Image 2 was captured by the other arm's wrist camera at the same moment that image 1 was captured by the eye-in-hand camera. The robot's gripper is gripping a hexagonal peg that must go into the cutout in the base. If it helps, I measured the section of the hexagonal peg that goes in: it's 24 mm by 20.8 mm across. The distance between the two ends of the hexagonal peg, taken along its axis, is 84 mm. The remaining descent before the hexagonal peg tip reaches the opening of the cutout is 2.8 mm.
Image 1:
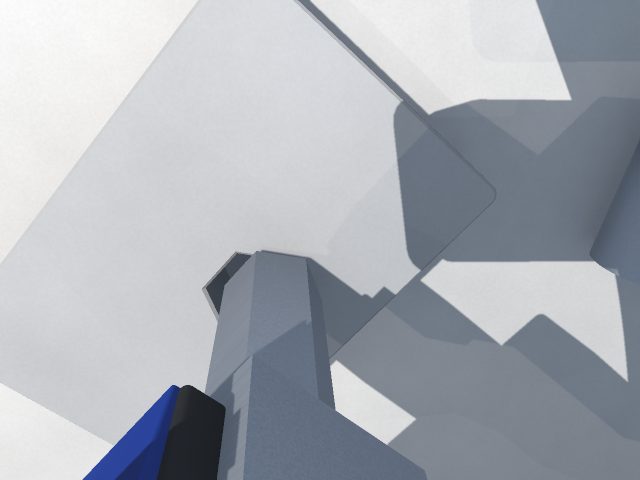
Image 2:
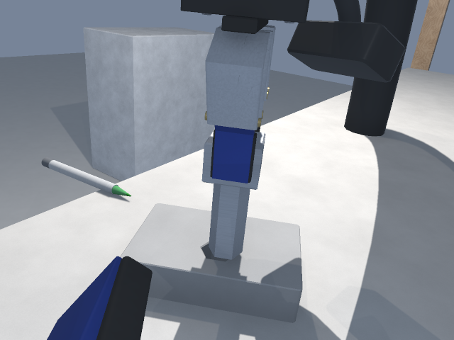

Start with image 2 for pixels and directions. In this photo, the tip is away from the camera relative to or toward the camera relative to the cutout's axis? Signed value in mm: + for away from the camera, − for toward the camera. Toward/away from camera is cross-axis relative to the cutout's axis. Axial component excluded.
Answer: -2.2
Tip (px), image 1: (273, 292)
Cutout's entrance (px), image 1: (255, 296)
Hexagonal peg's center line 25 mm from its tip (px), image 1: (272, 352)
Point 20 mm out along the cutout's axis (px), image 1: (251, 342)
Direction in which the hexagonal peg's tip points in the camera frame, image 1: [-0.06, -0.41, 0.91]
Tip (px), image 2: (225, 249)
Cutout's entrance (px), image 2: (218, 249)
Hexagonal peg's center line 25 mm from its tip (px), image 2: (228, 219)
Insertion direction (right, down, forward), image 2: [-0.09, 0.91, 0.41]
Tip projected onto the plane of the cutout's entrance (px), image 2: (225, 252)
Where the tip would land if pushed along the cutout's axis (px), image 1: (273, 286)

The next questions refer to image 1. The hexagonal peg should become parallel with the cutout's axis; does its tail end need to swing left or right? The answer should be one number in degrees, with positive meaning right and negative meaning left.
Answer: 0

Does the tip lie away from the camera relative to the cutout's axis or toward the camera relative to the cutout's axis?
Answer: Toward
